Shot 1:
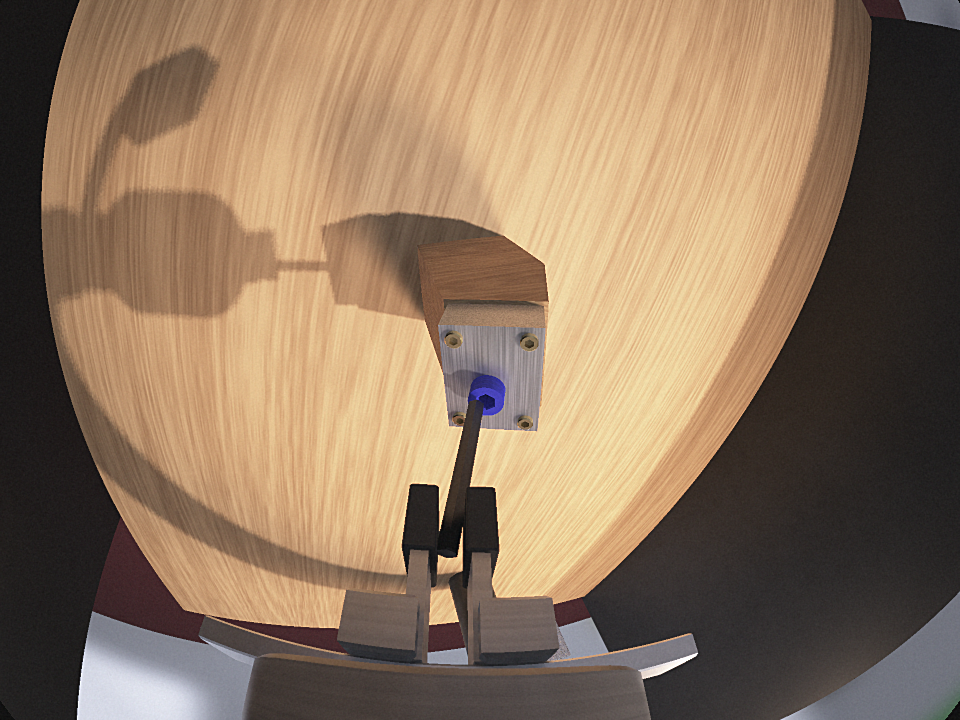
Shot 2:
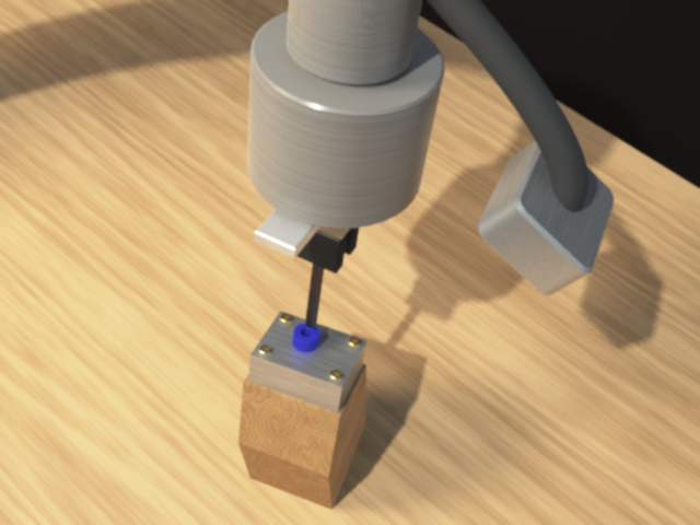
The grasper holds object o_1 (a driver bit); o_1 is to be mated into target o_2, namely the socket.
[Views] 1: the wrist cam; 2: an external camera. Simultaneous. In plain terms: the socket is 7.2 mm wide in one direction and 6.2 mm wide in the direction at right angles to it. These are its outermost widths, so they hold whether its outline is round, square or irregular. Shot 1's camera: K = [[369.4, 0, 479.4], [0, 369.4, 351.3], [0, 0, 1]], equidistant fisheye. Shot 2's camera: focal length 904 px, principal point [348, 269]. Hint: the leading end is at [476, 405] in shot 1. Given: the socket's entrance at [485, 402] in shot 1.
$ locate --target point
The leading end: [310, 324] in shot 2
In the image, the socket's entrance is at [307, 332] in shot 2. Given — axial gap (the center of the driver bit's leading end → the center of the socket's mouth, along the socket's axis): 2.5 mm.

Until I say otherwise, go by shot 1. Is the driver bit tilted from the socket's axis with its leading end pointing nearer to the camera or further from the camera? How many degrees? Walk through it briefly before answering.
If it were straight, the driver bit would be seen about 41° from end-on
It's seen about 41° from end-on
Its rear end leans 41 - 41 = 0°
Final answer: 0°
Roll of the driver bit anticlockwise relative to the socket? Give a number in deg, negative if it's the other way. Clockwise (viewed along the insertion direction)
-6
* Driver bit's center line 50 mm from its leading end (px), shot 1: [453, 520]
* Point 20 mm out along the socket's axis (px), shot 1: [479, 440]
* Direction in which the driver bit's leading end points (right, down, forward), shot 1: [0.12, -0.53, 0.84]
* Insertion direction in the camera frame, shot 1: [0.12, -0.53, 0.84]
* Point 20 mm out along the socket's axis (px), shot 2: [311, 302]
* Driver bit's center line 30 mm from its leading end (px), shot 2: [316, 279]
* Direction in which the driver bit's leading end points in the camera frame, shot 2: [-0.13, 0.78, 0.61]
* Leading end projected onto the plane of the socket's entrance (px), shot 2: [309, 328]
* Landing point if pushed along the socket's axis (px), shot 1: [477, 400]
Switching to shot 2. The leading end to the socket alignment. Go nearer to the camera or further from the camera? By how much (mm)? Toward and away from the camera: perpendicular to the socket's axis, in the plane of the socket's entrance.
Nearer, 3.0 mm
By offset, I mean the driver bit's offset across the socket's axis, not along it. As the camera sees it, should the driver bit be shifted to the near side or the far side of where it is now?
the near side
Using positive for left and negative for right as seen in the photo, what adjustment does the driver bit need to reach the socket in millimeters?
+1.2 mm
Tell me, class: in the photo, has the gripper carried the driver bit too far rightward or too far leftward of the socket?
It has carried it too far rightward.
